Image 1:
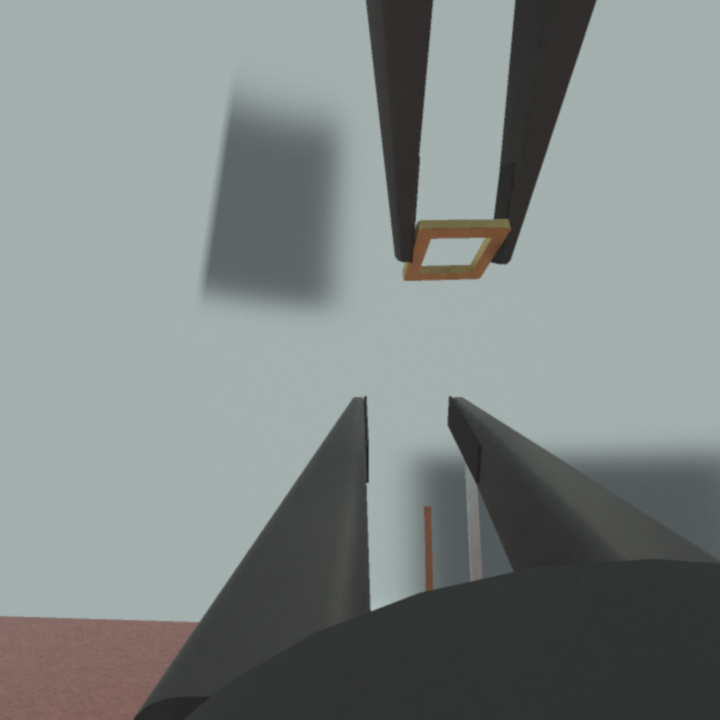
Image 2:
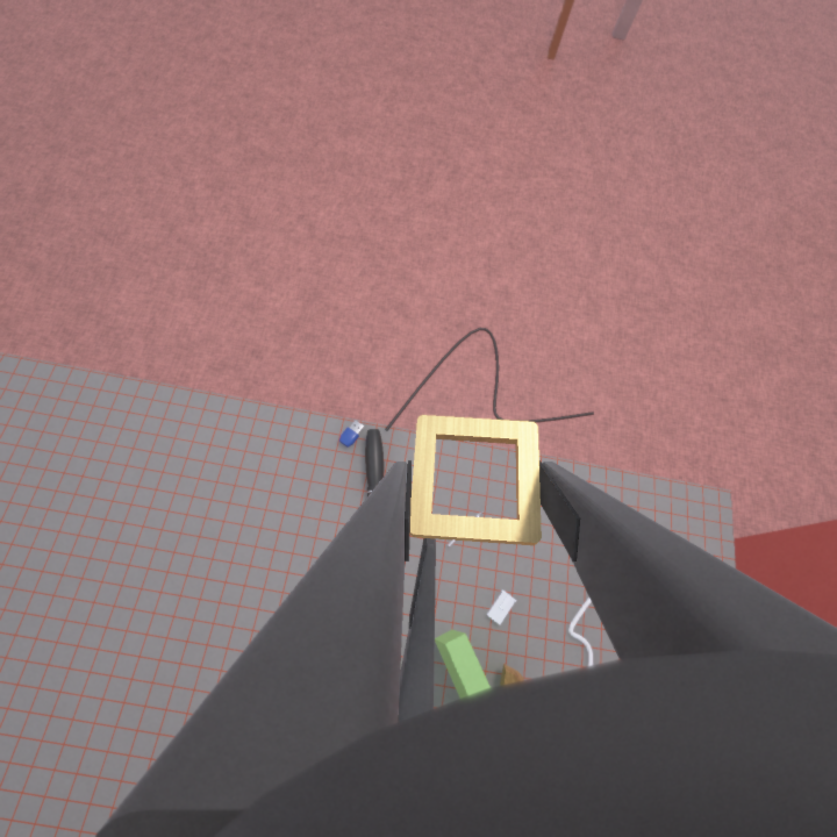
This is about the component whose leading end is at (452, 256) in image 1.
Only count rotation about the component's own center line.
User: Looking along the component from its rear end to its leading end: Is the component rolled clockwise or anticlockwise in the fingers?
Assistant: clockwise
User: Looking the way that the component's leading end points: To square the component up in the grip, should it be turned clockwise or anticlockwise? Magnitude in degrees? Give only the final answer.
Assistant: 4° anticlockwise
